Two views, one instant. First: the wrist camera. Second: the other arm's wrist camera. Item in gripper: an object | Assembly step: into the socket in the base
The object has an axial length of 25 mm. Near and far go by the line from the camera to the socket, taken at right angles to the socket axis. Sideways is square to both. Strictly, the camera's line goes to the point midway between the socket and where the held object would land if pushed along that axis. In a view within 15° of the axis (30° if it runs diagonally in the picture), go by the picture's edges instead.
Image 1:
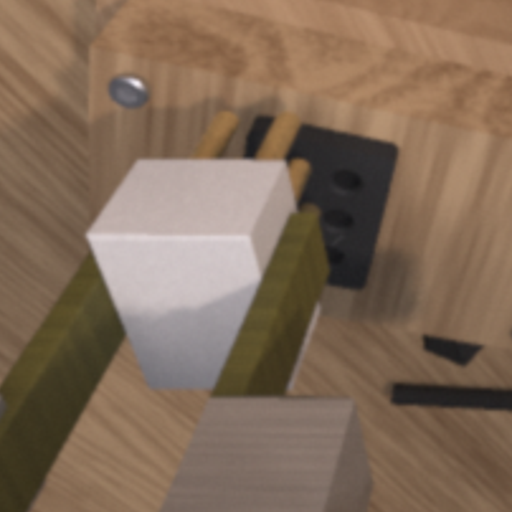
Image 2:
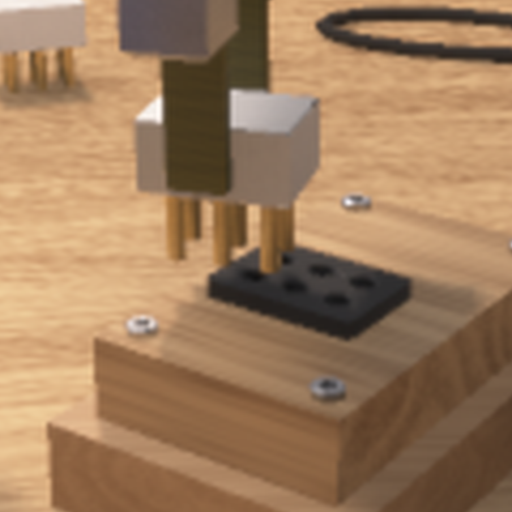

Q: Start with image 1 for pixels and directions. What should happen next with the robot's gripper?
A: Turn the object 17° clockwise, as seen from its tail end. Move the object 7.5 mm right and 10.5 mm to the far side. Then slide it straight in.

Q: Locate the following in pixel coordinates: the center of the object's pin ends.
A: (269, 167)

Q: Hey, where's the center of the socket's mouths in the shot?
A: (309, 215)

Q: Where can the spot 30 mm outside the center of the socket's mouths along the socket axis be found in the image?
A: (242, 402)

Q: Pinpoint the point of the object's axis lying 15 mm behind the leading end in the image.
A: (228, 251)

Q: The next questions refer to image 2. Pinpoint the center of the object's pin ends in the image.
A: (231, 253)

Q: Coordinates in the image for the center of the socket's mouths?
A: (309, 278)

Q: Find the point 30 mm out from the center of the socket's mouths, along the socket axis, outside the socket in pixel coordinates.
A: (314, 102)

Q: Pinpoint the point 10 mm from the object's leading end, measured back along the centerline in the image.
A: (230, 196)

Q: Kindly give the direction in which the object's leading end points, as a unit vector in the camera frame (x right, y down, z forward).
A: [0.02, 0.87, 0.49]

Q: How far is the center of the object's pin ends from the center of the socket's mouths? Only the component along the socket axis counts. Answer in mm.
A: 3.6 mm

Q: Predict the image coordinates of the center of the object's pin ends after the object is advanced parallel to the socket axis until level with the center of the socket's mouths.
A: (231, 273)

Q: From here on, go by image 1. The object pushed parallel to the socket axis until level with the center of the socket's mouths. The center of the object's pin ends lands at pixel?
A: (277, 149)

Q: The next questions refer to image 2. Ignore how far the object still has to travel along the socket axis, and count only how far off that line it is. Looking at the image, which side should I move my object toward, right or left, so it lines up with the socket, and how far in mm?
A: Right, 12.8 mm

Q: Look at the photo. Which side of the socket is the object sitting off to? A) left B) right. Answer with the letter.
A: A
